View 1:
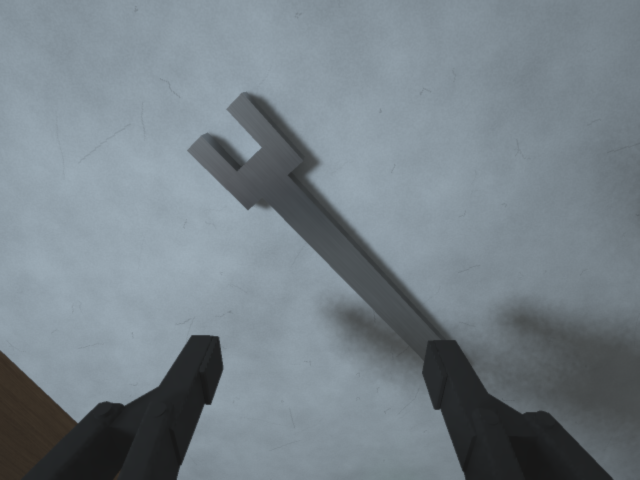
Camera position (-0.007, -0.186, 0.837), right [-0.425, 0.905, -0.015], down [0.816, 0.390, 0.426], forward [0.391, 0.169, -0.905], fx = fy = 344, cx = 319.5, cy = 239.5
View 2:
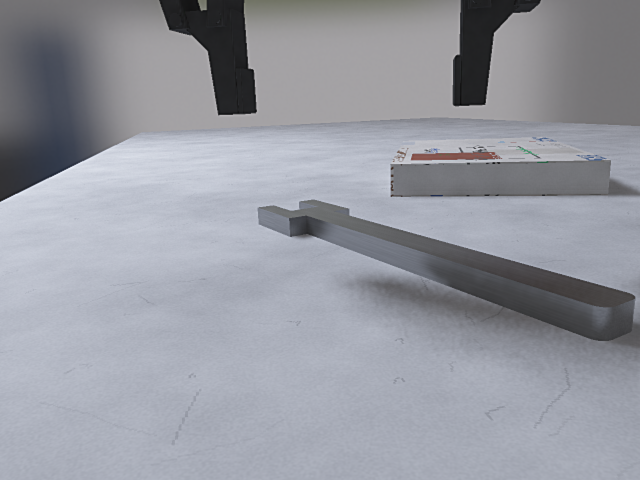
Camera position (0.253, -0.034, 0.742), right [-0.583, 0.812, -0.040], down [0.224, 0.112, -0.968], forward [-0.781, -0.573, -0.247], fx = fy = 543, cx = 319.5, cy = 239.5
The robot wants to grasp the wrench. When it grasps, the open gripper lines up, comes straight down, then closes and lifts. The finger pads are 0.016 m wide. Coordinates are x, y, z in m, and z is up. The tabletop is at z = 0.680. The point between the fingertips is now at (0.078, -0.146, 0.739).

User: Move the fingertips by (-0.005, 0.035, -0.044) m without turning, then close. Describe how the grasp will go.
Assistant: The fingers miss it, and close on air.

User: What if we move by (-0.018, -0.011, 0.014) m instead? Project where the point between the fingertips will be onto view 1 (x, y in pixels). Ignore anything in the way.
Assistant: (315, 334)

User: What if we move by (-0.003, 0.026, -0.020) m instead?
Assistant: (380, 336)

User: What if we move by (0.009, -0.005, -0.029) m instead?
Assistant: (304, 318)

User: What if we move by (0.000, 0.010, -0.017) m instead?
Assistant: (345, 332)
